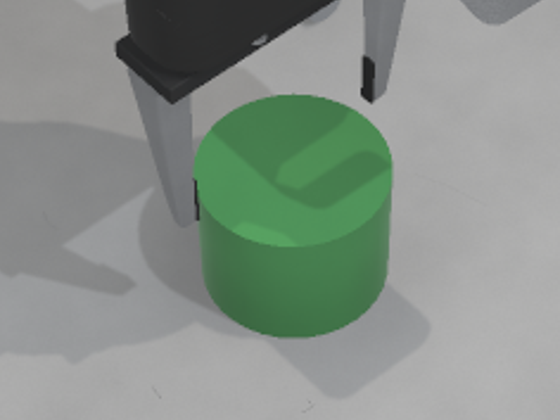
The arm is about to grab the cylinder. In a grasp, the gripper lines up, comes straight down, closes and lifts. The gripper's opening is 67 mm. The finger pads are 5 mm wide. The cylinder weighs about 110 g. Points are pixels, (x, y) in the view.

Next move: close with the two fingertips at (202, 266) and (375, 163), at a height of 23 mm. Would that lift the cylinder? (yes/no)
yes
